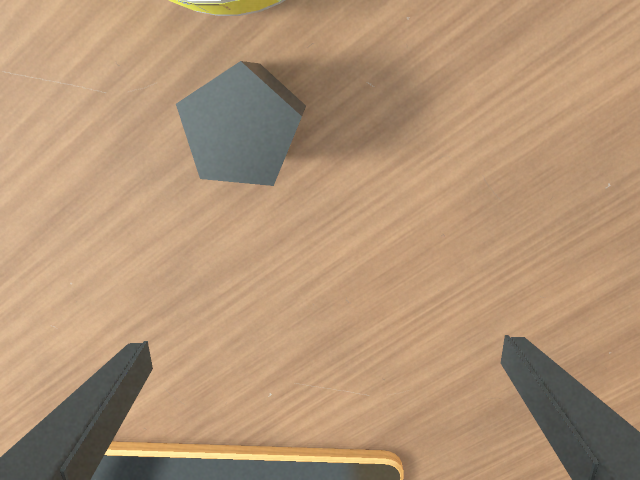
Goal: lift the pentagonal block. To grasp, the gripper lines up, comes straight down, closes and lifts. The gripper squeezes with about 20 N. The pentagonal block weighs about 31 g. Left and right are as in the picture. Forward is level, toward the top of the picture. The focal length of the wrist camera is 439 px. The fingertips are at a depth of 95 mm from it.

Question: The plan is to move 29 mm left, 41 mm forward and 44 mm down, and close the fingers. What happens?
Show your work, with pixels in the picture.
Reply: Open fingertips: [82, 133] and [358, 128]
Their height above the table: 47 mm
Way in: clear.
Between the pads: nothing. They close 6 mm short of it.
Answer: The fingers miss it, and close on air.

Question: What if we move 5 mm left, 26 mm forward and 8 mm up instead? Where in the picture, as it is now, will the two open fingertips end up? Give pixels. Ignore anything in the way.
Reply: [83, 261] and [512, 253]

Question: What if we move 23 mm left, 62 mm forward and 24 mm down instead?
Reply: [45, 46] and [397, 38]

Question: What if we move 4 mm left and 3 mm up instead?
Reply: [126, 363] and [489, 357]

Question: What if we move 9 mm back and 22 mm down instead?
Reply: [184, 333] and [466, 329]

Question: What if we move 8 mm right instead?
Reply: [188, 354] and [540, 349]
